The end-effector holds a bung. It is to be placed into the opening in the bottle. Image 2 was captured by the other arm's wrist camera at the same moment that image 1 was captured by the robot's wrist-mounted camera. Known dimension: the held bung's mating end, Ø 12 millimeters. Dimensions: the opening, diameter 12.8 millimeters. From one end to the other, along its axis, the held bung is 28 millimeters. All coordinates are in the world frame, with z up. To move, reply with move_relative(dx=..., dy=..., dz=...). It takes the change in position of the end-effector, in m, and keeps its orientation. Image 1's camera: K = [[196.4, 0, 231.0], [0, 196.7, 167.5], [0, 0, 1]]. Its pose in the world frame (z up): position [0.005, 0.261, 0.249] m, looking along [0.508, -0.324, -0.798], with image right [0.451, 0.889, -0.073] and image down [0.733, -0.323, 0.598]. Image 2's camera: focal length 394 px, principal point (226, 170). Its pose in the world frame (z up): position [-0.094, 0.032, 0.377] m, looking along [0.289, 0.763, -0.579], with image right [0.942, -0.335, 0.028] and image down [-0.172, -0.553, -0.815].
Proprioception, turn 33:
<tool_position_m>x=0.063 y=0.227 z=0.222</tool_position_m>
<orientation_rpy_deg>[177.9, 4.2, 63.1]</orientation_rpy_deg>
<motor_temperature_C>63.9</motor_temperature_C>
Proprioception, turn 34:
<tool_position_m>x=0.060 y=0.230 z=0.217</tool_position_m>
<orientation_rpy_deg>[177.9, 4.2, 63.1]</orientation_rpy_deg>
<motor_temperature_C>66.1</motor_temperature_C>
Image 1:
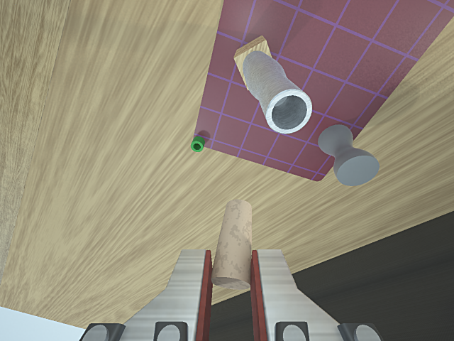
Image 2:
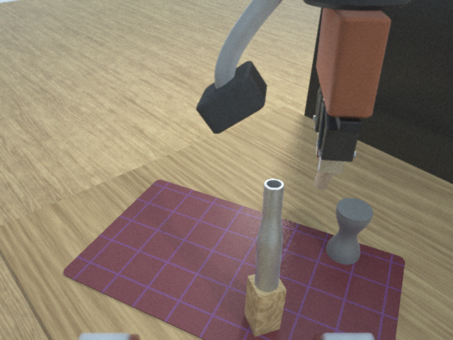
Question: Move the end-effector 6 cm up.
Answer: move_relative(dx=0.000, dy=0.000, dz=0.060)
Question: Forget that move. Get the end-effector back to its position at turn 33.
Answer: move_relative(dx=0.003, dy=-0.003, dz=0.005)
